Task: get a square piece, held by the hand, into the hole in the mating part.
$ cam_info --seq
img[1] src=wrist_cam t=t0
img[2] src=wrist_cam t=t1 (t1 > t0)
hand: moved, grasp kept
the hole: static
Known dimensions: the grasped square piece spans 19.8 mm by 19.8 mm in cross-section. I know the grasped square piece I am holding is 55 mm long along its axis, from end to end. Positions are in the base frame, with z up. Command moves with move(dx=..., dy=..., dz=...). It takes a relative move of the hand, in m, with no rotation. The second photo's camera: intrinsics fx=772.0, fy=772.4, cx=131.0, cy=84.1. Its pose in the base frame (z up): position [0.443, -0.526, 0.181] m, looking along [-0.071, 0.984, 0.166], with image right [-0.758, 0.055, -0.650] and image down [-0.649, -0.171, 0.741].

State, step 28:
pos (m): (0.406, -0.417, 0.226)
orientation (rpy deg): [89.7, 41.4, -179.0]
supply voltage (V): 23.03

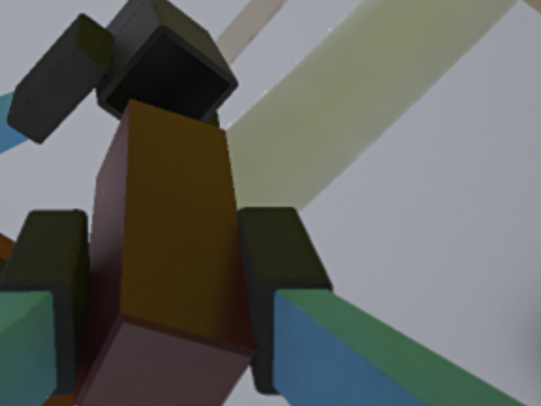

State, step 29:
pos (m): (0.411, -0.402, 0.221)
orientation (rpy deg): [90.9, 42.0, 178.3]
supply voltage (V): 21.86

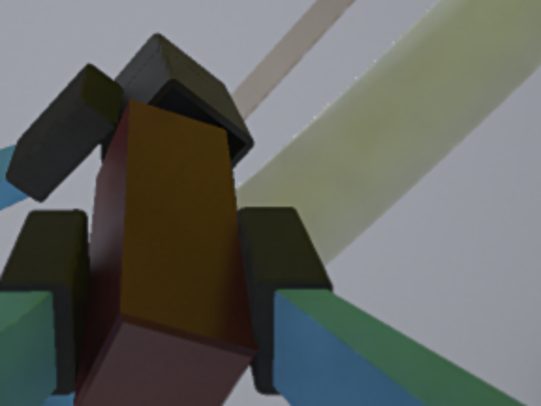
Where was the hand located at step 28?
(0.406, -0.417, 0.226)
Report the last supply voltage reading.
21.86 V
